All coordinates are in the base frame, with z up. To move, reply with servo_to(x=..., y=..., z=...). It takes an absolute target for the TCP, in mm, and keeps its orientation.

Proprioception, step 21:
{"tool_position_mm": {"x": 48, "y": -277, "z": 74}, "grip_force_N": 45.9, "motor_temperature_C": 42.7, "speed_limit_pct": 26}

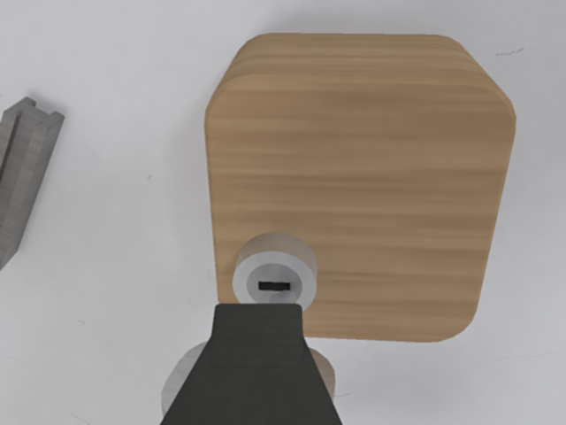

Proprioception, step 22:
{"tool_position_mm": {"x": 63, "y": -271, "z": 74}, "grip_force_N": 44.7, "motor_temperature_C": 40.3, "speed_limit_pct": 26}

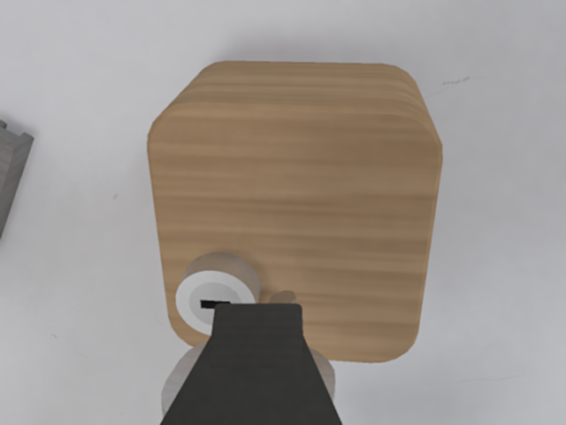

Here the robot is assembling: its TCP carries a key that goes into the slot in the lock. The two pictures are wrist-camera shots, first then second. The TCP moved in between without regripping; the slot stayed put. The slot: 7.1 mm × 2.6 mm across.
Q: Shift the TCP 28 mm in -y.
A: servo_to(x=63, y=-299, z=74)
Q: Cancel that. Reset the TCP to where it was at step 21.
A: servo_to(x=48, y=-277, z=74)
